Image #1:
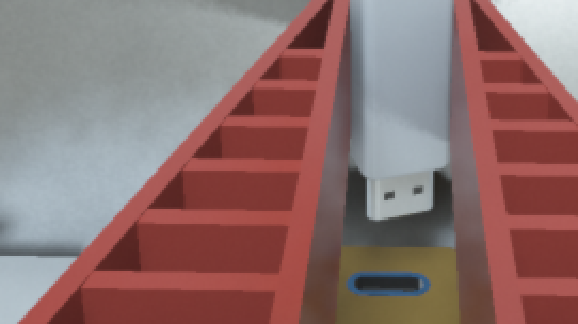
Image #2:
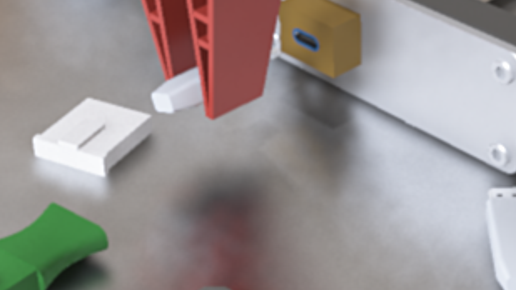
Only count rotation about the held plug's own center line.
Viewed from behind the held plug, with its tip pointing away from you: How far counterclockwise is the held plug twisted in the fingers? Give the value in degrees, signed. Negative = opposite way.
20
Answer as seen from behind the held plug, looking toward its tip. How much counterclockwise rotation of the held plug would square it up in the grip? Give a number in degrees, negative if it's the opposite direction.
-20
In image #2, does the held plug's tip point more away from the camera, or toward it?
Away
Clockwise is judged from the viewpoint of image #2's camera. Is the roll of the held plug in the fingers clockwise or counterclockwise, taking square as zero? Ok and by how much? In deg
20° counterclockwise
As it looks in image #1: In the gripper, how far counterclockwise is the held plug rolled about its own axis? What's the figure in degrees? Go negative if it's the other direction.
20
